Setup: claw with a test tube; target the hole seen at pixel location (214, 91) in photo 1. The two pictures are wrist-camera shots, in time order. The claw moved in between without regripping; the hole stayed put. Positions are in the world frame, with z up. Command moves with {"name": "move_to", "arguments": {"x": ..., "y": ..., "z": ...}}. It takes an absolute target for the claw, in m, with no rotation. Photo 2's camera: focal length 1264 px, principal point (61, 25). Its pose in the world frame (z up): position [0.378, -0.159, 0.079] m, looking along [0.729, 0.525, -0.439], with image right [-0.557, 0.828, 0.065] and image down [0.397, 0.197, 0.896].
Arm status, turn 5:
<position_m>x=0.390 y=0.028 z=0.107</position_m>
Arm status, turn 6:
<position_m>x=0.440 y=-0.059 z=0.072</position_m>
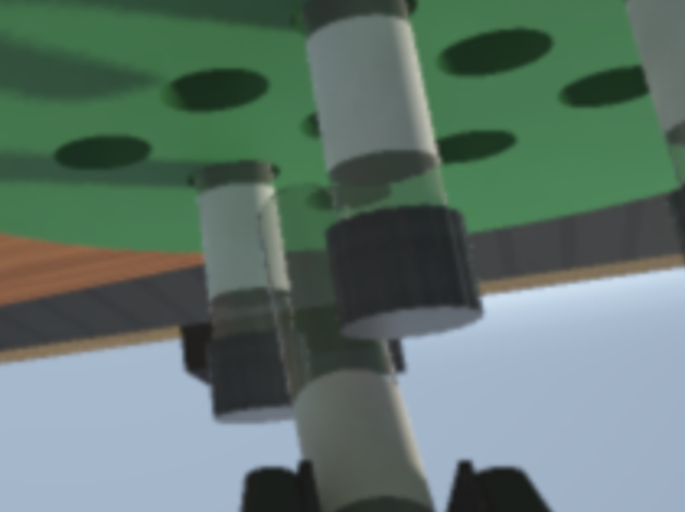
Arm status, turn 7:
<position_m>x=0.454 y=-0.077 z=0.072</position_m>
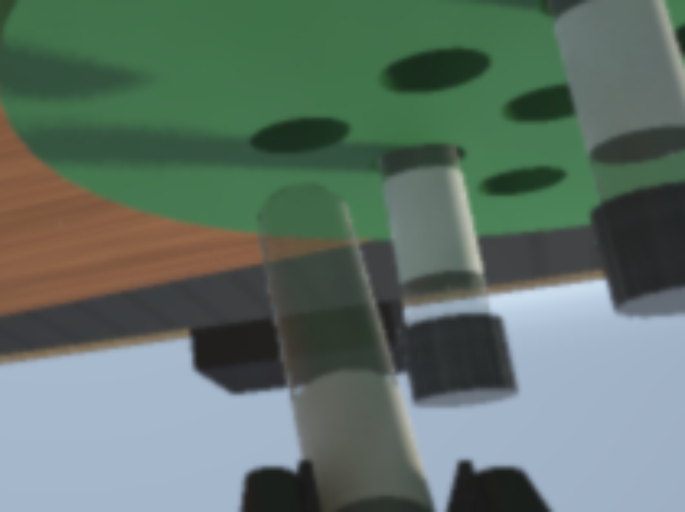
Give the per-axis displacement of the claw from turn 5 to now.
x=0.064 y=-0.105 z=-0.035
